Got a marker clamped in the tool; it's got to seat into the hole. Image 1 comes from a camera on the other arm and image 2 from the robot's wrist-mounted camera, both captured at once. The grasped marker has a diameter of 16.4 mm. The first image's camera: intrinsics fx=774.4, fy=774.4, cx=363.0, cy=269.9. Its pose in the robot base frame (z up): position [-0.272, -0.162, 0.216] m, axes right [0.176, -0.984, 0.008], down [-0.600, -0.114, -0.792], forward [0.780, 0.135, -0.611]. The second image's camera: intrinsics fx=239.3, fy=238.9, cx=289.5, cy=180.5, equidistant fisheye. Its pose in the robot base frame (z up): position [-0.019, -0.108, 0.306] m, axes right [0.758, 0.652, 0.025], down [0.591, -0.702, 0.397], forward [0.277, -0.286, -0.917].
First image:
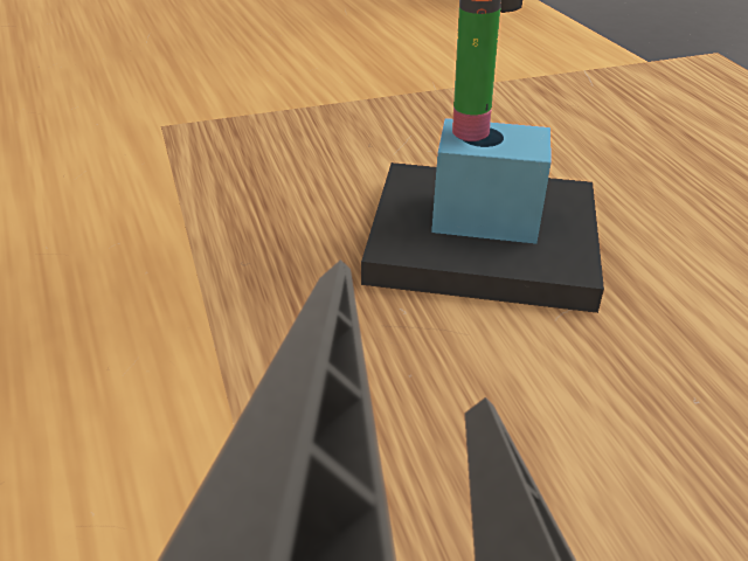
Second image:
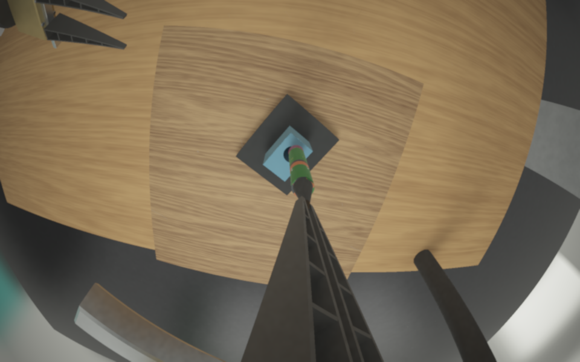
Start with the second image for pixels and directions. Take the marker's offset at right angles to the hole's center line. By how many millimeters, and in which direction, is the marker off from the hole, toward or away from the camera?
2.4 mm toward the camera

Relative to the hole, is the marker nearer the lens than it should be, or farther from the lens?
Nearer

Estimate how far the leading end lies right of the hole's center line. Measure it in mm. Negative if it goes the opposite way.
4.6

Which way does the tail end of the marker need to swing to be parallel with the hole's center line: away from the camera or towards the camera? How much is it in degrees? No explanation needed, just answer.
Away, 1.9°
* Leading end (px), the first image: (470, 133)
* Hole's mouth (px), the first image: (481, 136)
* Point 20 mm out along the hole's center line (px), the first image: (486, 94)
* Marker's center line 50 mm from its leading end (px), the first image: (478, 22)
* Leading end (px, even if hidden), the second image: (296, 152)
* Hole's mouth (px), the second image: (292, 154)
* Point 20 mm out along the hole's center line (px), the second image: (292, 160)
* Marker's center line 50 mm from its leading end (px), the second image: (298, 166)
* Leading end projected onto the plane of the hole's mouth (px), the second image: (296, 151)
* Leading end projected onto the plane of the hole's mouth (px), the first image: (470, 134)

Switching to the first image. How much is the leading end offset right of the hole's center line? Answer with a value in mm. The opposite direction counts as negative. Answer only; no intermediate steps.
-5.0

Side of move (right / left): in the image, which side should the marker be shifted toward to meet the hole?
Right
